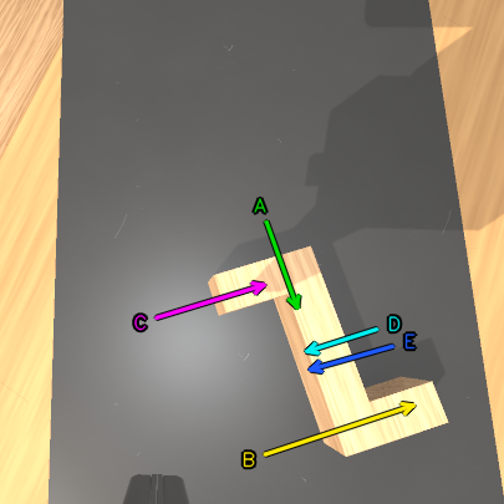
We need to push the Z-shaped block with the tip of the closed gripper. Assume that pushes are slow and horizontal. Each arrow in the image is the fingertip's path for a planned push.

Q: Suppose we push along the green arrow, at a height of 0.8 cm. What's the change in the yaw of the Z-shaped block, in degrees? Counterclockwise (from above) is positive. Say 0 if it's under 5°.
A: 0
